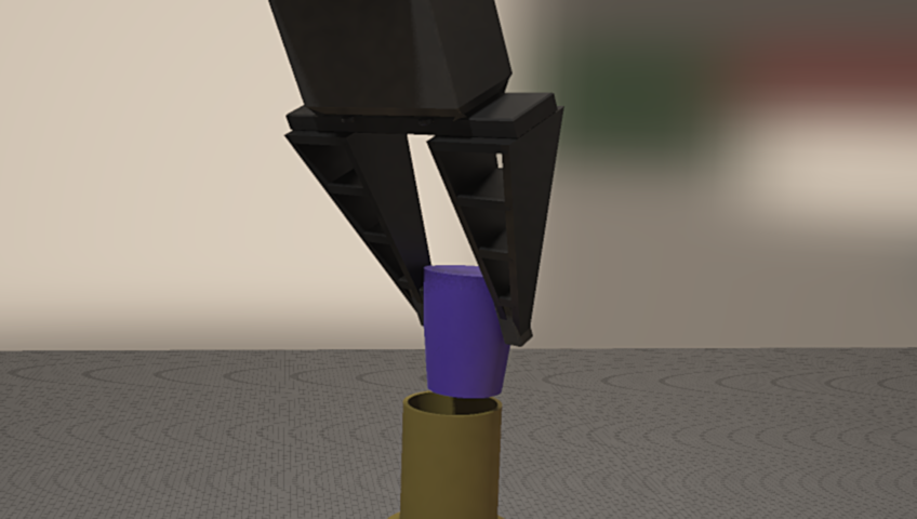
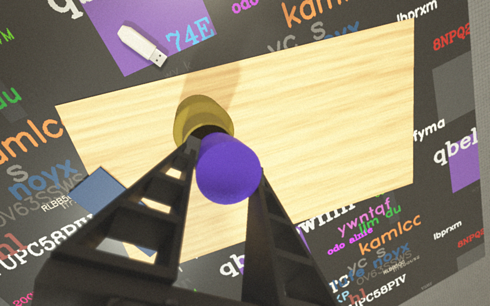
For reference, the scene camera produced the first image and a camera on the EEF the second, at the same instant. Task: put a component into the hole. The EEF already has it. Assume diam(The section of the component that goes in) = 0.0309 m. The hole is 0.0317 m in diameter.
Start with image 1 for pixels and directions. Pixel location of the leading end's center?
(464, 388)
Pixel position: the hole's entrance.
(452, 402)
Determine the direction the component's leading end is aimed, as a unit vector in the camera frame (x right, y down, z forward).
[-0.06, 0.99, 0.10]
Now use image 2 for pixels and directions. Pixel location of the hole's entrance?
(209, 148)
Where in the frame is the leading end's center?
(217, 152)
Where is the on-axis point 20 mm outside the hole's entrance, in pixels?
(212, 158)
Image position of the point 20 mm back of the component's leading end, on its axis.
(222, 161)
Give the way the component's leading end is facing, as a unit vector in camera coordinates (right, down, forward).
[-0.24, -0.28, 0.93]
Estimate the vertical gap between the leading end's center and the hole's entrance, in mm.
6 mm
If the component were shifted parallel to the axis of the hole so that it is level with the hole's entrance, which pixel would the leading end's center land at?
(216, 150)
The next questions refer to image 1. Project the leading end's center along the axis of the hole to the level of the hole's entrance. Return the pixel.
(464, 404)
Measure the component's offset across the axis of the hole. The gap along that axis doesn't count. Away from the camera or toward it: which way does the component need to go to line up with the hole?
away
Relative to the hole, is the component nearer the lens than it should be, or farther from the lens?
Nearer
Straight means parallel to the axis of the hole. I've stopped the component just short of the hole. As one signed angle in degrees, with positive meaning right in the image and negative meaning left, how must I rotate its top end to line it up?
-2°
